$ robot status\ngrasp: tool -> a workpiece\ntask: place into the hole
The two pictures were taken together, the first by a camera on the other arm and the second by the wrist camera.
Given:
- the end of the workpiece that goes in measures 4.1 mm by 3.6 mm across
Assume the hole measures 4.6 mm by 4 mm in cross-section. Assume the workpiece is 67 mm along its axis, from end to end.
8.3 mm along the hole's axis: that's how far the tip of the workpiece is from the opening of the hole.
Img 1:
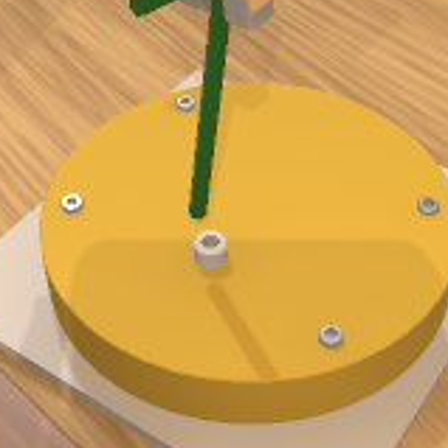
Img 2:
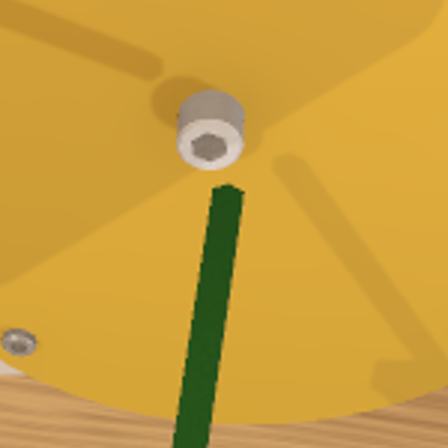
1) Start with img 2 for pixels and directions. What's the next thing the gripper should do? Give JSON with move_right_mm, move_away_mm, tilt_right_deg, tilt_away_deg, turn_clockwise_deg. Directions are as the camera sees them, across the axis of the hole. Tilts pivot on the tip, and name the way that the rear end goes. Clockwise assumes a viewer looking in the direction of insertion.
{"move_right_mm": -2.5, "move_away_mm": 1.3, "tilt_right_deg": 4, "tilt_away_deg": -5, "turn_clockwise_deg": -8}

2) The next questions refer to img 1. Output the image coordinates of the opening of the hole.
(210, 241)

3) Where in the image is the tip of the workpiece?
(197, 214)

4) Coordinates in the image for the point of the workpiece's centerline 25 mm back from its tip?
(207, 129)

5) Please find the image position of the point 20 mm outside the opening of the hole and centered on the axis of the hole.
(208, 178)

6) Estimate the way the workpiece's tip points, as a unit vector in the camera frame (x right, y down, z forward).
[-0.09, 0.76, 0.64]

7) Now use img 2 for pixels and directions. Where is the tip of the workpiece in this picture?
(228, 194)

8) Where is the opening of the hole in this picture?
(209, 147)

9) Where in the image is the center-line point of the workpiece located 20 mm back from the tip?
(205, 347)

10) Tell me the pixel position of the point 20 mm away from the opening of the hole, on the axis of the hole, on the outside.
(200, 283)

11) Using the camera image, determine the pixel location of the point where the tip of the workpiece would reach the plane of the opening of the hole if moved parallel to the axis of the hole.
(231, 140)

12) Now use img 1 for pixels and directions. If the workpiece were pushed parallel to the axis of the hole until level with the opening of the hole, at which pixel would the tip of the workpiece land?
(198, 239)

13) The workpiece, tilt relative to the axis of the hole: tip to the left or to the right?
Left

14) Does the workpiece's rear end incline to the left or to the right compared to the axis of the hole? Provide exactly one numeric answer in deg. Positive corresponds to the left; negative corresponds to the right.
-7
